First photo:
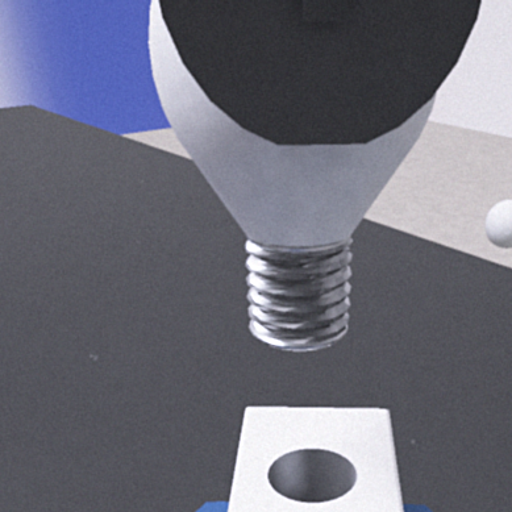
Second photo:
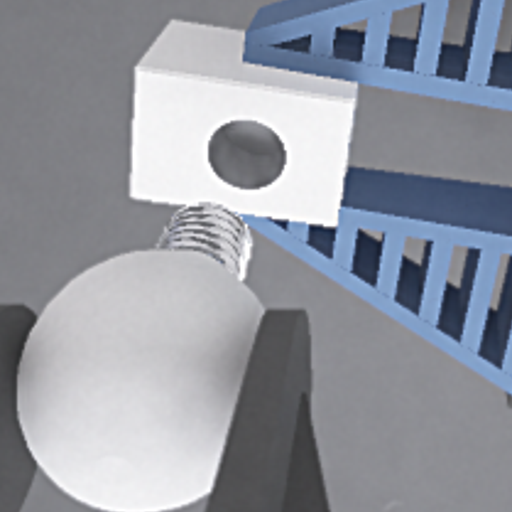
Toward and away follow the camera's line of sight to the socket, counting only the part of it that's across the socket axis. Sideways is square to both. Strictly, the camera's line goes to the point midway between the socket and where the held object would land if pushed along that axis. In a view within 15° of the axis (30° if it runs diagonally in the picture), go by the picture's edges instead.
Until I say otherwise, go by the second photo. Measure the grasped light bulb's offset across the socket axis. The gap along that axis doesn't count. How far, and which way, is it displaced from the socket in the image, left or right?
1 mm left

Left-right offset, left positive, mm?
1 mm

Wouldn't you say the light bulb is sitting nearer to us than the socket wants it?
No
